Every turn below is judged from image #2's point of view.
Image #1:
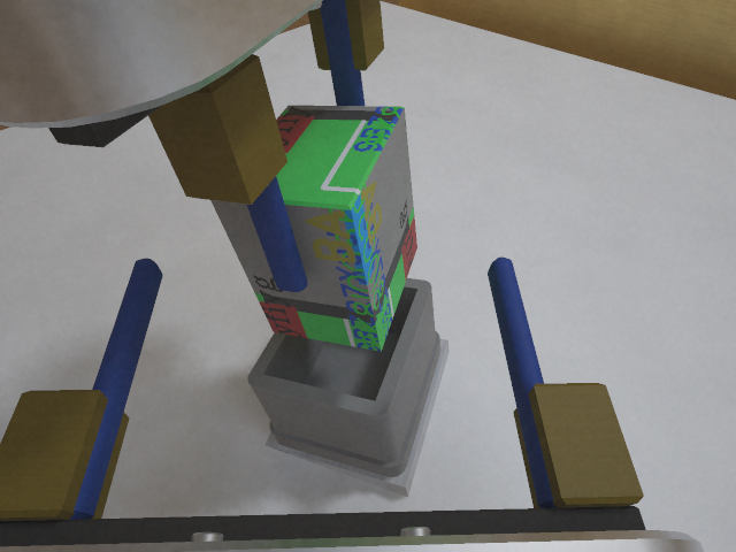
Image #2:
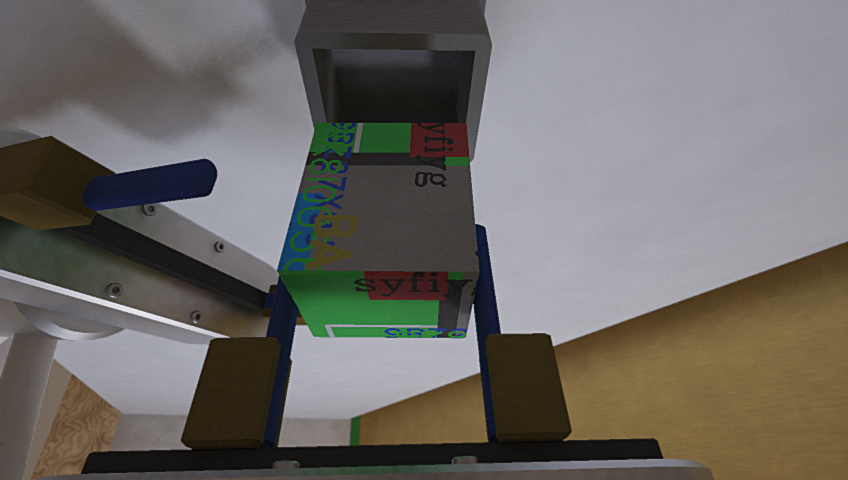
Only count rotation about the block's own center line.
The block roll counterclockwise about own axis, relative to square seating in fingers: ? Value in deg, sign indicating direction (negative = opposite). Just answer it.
2
